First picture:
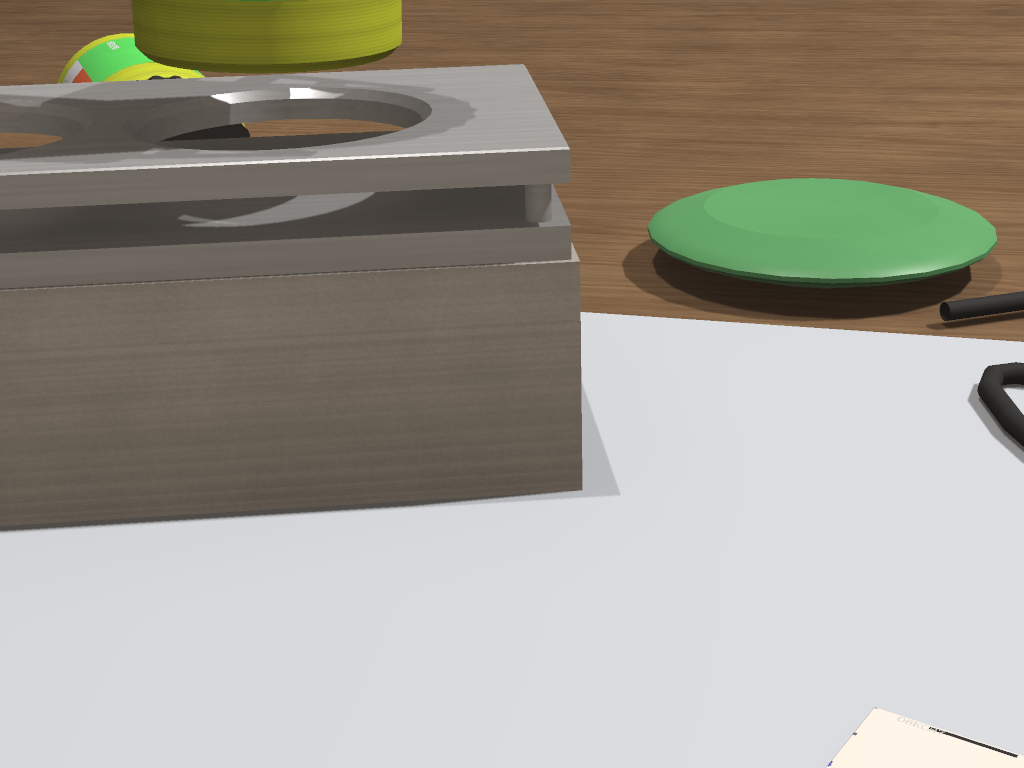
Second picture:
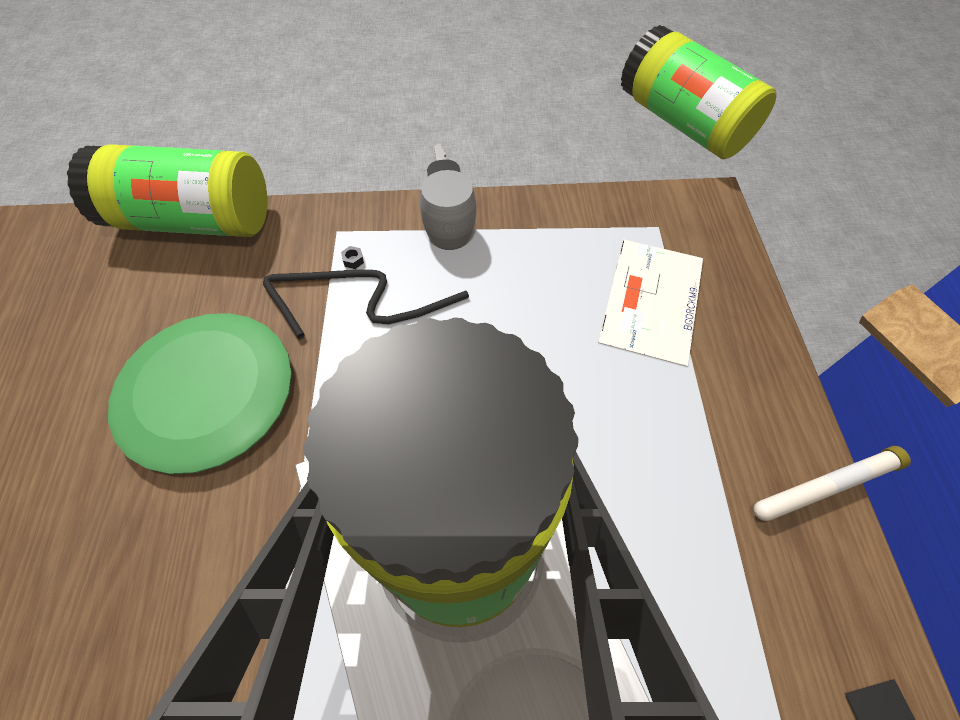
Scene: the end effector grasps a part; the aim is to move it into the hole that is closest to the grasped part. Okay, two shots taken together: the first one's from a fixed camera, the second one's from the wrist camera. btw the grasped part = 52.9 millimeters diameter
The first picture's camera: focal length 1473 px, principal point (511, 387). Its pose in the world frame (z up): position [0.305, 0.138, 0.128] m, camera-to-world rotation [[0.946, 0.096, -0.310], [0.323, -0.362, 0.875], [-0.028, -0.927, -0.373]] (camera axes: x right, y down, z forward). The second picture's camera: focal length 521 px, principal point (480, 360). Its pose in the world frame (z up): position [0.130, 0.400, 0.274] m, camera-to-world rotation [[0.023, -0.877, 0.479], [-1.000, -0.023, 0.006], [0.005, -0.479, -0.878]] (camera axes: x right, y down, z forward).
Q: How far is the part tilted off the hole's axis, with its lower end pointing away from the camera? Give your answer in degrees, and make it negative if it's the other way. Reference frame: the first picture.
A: 1
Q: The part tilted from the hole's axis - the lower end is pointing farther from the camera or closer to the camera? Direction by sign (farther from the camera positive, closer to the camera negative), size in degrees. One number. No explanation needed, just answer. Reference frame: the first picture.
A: 1
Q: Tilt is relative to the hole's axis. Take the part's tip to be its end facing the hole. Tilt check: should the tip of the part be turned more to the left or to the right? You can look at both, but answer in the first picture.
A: right
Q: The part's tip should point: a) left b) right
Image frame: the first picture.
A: b
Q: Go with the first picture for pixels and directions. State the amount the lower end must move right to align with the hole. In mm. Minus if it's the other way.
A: 1
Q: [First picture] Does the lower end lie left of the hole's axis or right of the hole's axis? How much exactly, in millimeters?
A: Left, 1 mm
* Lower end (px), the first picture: (270, 51)
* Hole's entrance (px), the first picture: (279, 116)
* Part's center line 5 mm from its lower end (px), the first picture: (269, 26)
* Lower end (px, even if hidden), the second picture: (459, 543)
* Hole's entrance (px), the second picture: (460, 547)
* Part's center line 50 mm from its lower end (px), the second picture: (453, 504)
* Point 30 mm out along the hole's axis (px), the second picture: (458, 532)
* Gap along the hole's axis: 13 mm
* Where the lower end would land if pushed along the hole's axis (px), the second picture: (460, 549)
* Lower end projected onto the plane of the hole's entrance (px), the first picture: (276, 116)
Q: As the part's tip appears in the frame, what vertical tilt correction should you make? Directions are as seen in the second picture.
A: Tip tilted up
